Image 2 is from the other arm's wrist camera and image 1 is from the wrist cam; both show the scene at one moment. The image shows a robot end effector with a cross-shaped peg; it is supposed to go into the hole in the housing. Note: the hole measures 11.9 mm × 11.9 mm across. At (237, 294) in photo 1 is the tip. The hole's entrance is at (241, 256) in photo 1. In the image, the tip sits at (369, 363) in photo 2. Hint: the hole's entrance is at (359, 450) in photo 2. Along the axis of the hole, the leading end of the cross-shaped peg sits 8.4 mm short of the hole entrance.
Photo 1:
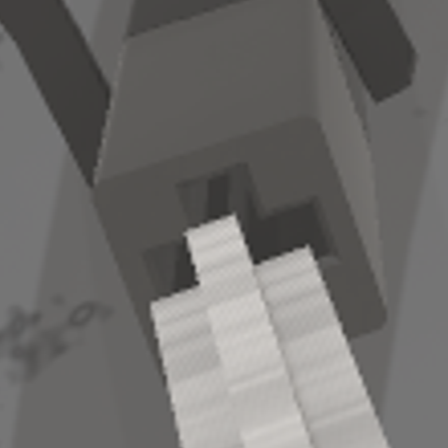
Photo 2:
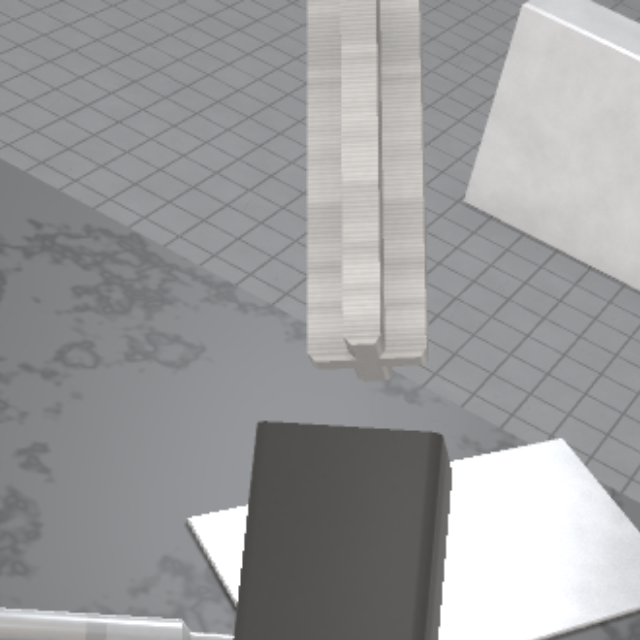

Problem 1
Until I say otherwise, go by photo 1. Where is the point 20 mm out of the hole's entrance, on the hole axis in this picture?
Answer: (237, 357)
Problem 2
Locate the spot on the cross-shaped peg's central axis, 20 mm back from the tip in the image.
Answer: (270, 402)
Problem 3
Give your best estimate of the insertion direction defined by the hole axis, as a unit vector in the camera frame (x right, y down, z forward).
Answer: [-0.11, -0.34, 0.93]
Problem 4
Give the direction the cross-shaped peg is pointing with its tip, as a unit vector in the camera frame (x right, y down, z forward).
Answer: [-0.23, -0.34, 0.91]
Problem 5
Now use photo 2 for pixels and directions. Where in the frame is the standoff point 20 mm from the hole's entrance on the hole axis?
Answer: (379, 249)
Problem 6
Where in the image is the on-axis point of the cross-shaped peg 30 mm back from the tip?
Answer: (365, 78)
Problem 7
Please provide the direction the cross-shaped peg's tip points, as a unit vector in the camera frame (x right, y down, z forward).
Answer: [0.02, 0.98, -0.21]
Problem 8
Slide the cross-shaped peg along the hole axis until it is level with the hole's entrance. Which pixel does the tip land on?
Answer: (360, 449)
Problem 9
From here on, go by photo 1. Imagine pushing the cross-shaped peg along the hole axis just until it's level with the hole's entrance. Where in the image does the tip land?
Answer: (238, 254)
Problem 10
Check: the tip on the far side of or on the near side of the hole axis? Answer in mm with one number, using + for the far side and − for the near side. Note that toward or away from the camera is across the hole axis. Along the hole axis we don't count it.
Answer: 0
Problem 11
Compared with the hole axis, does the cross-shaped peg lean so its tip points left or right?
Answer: left
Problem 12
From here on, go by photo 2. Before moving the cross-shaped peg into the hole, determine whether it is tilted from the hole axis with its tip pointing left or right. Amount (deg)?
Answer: right, 6°
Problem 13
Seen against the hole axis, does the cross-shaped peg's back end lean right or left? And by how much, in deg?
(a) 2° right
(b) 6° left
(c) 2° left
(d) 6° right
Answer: b
